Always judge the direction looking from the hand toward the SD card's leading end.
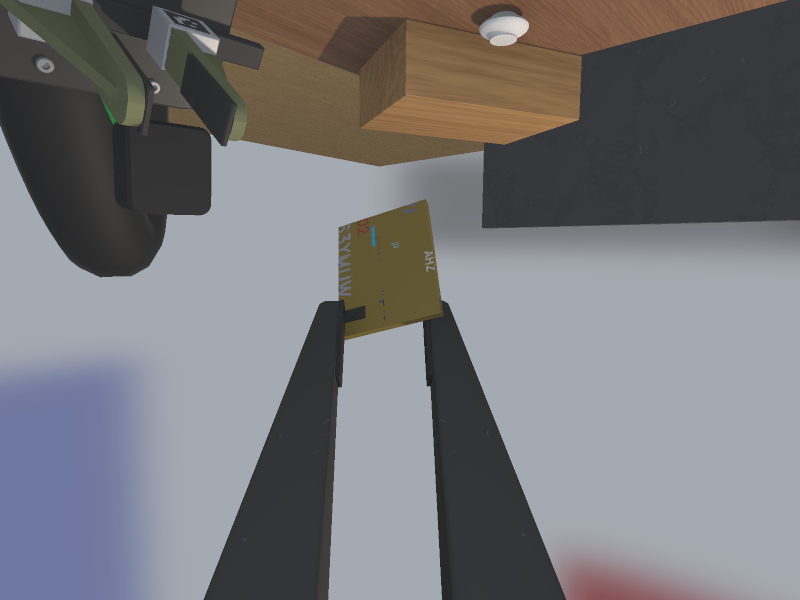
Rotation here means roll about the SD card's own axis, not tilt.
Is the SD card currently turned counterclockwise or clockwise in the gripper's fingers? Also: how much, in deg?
counterclockwise, 23.2°
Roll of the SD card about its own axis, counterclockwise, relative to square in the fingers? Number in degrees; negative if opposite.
23.2
